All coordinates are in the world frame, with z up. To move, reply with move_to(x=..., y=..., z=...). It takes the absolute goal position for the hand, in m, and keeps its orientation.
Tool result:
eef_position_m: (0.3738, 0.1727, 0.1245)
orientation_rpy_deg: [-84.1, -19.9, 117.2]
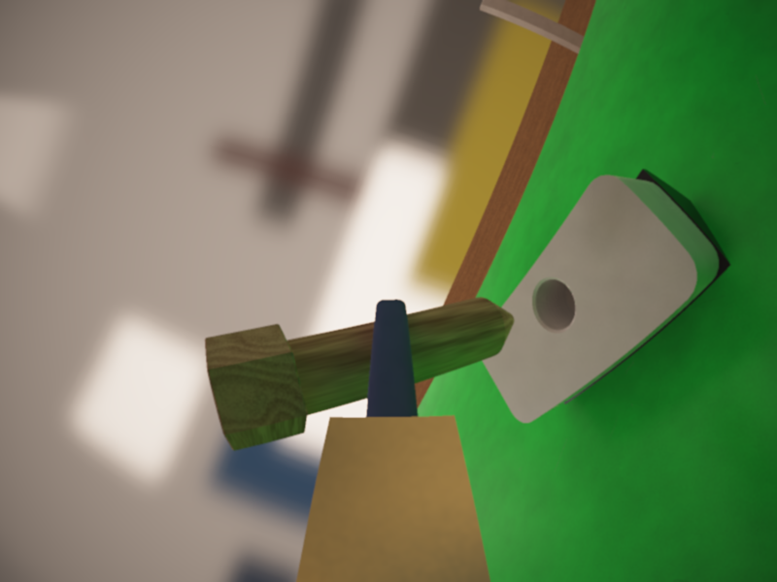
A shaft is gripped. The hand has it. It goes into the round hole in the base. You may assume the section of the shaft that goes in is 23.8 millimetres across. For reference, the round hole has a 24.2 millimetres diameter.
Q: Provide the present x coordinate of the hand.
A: 0.3738

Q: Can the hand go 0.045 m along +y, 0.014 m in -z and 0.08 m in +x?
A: move_to(x=0.4538, y=0.2177, z=0.1105)
